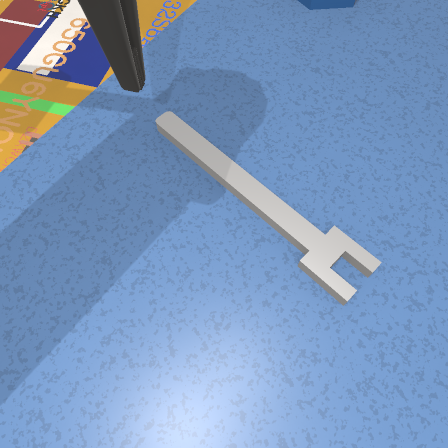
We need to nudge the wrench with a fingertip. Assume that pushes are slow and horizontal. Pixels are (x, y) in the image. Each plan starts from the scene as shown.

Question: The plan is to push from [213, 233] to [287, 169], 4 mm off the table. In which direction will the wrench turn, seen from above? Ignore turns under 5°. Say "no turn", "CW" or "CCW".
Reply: CW

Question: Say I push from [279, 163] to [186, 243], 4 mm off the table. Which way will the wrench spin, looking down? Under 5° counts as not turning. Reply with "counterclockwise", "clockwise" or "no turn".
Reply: counterclockwise

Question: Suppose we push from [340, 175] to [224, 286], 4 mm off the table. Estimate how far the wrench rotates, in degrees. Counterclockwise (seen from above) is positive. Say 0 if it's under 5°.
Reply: -39

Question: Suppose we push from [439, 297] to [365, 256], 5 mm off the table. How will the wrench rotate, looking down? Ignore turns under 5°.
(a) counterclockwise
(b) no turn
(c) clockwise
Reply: b

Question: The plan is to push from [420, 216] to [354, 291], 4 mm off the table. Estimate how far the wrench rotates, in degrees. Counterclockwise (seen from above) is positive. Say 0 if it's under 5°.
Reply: -14

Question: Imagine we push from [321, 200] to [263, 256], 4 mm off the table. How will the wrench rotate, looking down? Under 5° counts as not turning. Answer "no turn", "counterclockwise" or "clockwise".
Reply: clockwise
